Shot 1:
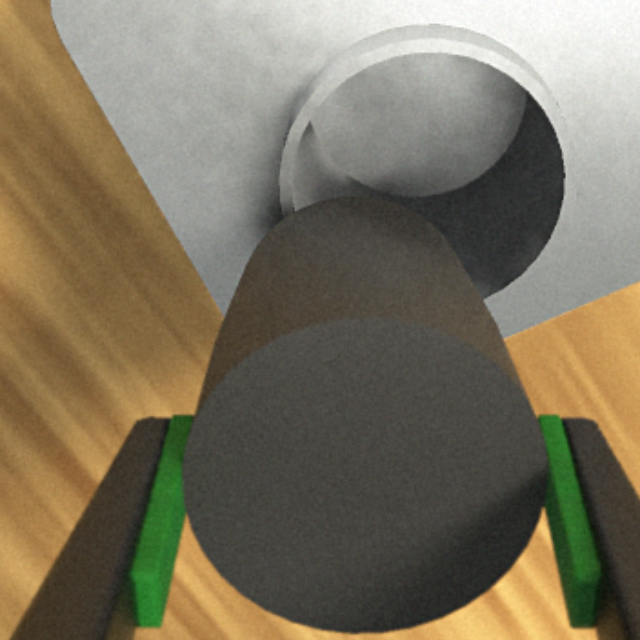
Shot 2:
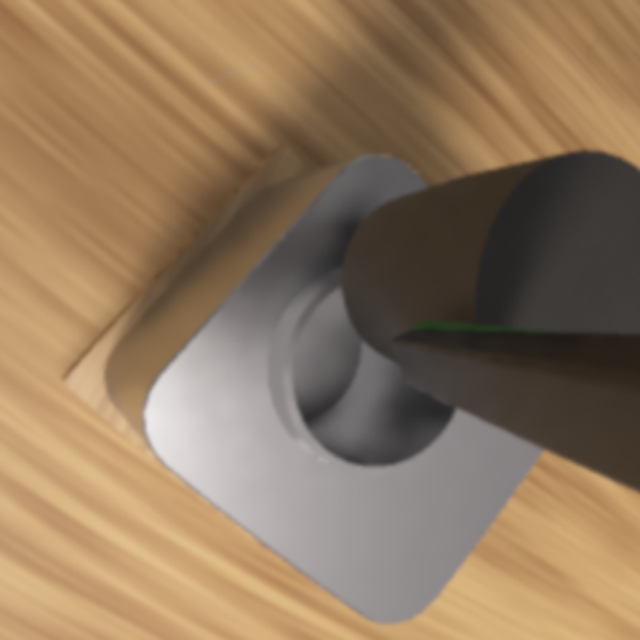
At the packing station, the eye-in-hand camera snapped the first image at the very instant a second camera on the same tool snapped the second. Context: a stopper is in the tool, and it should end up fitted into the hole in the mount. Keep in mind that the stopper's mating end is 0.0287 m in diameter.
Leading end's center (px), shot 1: (353, 306)
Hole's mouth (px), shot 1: (428, 187)
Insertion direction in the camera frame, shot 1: [0.00, -0.45, 0.89]
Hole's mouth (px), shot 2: (384, 371)
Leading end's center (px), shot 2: (420, 279)
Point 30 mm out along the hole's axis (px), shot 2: (504, 399)
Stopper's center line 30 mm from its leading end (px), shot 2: (549, 290)
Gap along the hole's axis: 0.005 m
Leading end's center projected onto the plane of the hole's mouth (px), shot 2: (403, 279)
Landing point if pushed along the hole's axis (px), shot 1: (354, 287)
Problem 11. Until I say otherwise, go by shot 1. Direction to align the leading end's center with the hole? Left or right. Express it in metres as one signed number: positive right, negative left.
0.009
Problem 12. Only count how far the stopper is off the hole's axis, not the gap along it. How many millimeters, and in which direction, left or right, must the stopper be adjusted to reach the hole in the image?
9 mm, right
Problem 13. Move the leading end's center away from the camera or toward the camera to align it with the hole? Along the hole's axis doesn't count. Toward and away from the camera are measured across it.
Toward
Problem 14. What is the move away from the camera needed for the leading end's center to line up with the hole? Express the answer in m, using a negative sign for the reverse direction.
-0.011
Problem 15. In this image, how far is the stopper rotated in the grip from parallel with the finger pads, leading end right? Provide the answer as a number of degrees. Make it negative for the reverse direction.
-2
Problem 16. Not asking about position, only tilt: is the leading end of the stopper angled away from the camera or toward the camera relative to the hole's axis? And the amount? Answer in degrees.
Away, 1°
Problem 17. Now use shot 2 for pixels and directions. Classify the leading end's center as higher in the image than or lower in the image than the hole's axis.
Higher
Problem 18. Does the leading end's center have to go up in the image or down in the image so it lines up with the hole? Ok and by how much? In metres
Down, 0.014 m
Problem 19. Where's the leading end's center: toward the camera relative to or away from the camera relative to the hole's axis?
Away
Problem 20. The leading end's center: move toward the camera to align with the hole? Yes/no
Yes
